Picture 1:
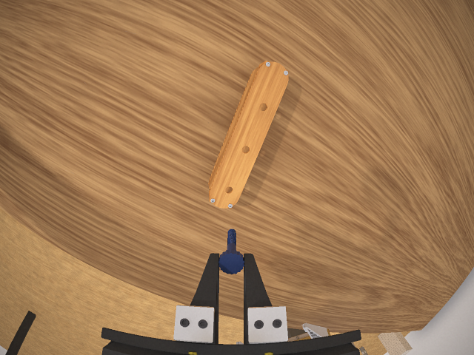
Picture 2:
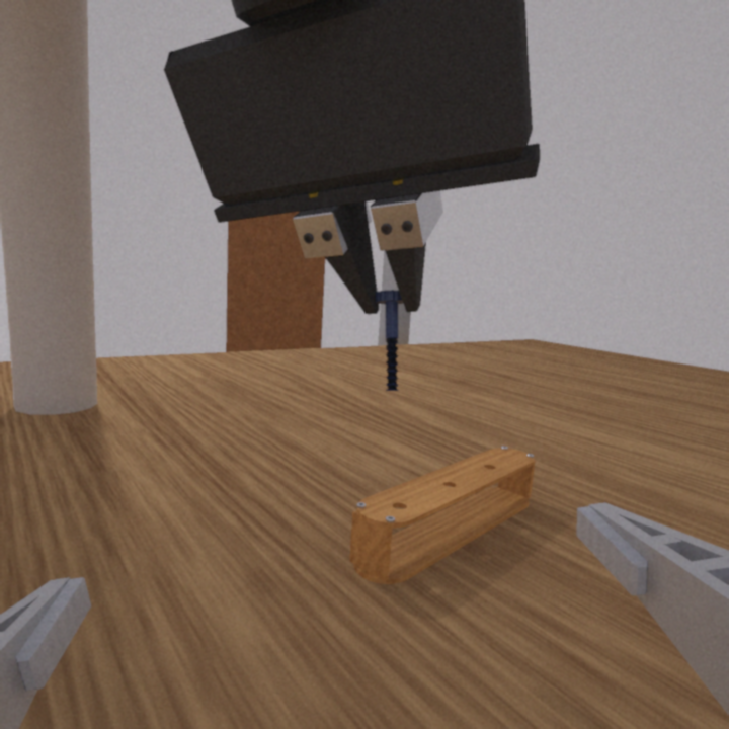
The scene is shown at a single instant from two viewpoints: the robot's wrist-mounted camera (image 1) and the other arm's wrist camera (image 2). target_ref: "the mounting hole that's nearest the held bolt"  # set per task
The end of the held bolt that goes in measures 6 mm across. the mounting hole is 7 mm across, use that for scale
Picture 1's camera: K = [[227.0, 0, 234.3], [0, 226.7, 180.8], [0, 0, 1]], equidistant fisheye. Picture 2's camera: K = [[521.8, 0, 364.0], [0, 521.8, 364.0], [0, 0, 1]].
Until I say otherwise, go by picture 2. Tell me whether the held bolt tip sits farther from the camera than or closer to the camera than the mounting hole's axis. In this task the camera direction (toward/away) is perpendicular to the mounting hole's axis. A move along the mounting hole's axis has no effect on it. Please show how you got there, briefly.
Picture 2: tip at x=392, y=390, mounting hole at x=399, y=506
Picture 1: tip at x=231, y=232, mounting hole at x=229, y=190
Let g be the gap along the axis, d the offset away from picture 2's camera, and s the offset to the right in picture 2
s ≈ -7.3 mm
In picture 2 it looks 48.3 mm out along the axis: 0.91 g + 0.42 d + 0.01 s = 48.3
In picture 1 it looks 29.9 mm out along the axis: 0.4 g - 0.92 d - 0.04 s = 29.9
Solving: g = 56.6 mm, d = -7.6 mm
Answer: closer
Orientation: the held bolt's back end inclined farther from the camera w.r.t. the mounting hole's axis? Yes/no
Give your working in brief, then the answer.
If it were straight, the held bolt would be seen about 77° from end-on
It's seen about 88° from end-on
Its back end leans 88 - 77 = 11° farther from the camera, so its tip points closer to the camera
Answer: yes
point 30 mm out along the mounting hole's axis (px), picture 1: x=233, y=204
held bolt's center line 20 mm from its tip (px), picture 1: x=231, y=245
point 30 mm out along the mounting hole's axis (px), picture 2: x=404, y=445
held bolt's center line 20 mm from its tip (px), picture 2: x=391, y=344
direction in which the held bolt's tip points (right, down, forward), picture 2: [0.00, 1.00, -0.02]
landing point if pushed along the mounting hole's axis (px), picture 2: x=383, y=511
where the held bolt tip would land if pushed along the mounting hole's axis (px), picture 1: x=224, y=199
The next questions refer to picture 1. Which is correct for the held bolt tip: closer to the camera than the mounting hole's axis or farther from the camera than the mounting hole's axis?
farther
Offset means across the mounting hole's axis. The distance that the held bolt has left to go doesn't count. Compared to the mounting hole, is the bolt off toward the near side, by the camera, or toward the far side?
Toward the far side, 8.2 mm.
